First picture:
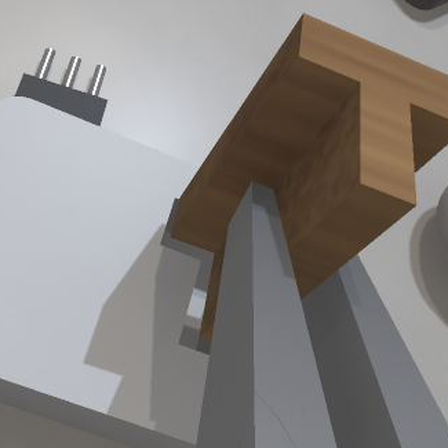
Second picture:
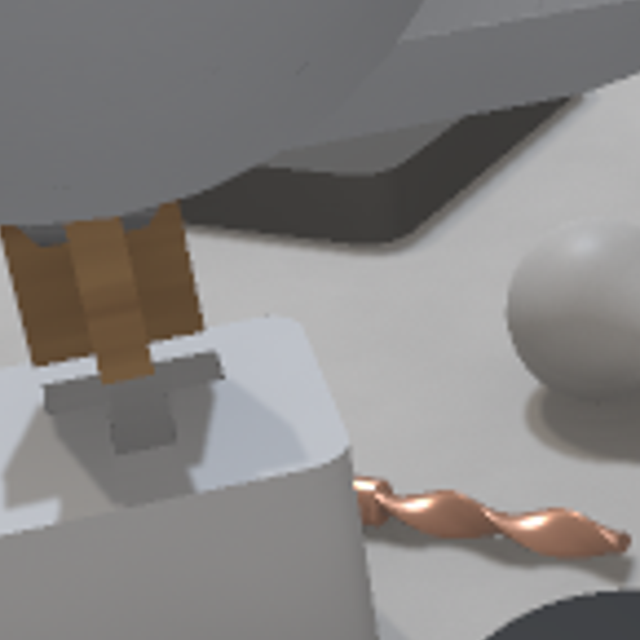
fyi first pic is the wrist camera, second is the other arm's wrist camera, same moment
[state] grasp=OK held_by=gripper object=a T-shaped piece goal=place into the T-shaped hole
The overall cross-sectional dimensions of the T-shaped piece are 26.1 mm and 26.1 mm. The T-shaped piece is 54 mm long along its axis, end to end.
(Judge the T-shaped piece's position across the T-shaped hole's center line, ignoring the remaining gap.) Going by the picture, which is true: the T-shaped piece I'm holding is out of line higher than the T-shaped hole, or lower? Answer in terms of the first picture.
lower
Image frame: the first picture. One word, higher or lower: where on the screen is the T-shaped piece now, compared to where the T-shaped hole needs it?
lower
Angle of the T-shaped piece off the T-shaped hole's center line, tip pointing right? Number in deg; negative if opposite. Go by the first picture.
-2
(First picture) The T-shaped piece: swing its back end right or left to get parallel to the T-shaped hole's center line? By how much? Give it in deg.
left, 2°
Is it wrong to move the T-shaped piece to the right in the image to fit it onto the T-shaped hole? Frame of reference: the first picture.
No
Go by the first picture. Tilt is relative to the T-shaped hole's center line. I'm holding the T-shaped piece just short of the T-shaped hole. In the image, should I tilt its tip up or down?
Up
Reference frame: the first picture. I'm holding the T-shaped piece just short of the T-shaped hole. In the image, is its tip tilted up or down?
Down
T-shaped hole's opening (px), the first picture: (217, 282)
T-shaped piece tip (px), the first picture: (229, 277)
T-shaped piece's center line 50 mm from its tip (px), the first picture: (370, 129)
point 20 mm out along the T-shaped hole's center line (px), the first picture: (255, 257)
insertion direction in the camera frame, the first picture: [-0.33, 0.47, 0.82]
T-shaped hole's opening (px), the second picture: (138, 406)
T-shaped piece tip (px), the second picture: (122, 356)
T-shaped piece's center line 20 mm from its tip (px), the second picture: (91, 225)
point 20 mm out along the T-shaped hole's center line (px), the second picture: (111, 287)
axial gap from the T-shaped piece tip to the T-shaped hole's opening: 9 mm
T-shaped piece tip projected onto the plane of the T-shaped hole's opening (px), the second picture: (134, 411)
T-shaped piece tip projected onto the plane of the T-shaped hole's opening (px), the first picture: (212, 287)
